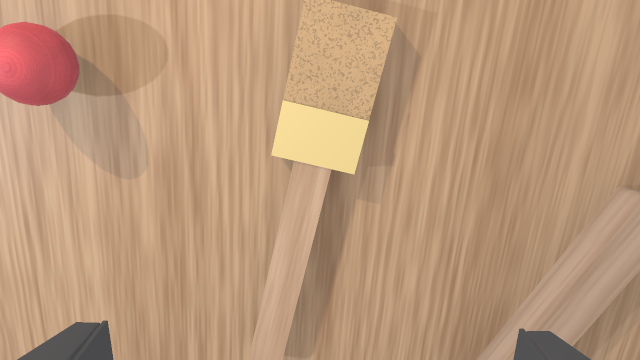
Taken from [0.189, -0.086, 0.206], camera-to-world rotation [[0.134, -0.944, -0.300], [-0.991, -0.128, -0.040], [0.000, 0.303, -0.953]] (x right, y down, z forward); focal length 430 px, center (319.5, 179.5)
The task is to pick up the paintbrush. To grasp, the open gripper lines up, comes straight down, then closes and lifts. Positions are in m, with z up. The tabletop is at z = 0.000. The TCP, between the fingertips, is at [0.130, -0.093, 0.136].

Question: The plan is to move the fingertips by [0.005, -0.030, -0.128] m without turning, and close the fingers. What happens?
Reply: A finger hits the paintbrush on the way in.

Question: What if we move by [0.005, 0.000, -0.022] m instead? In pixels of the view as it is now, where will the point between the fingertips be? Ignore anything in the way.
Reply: [317, 279]

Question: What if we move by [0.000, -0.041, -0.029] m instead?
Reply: [467, 300]

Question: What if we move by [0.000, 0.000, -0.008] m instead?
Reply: [314, 333]
